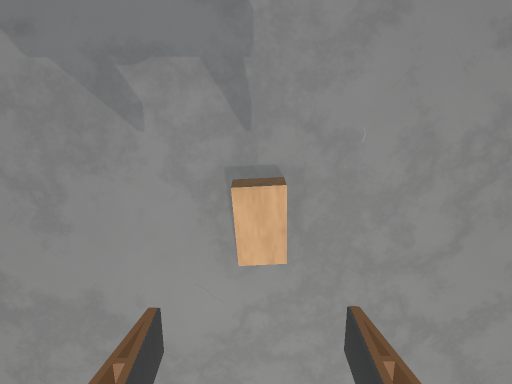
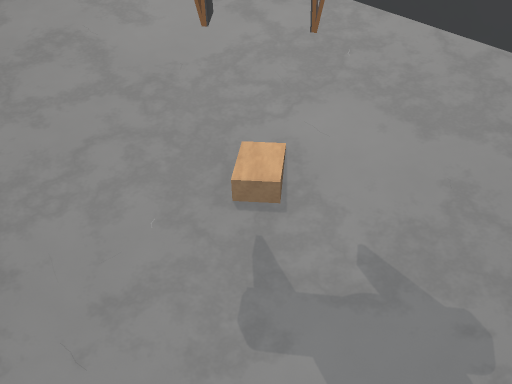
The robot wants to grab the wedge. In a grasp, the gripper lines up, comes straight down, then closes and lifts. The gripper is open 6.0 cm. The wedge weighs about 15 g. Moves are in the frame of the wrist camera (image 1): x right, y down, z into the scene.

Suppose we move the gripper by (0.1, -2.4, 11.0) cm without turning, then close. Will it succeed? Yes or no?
No

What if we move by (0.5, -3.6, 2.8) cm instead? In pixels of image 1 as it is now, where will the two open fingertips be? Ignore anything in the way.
(192, 215) and (340, 214)

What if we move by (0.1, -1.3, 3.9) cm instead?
(187, 265) and (326, 264)
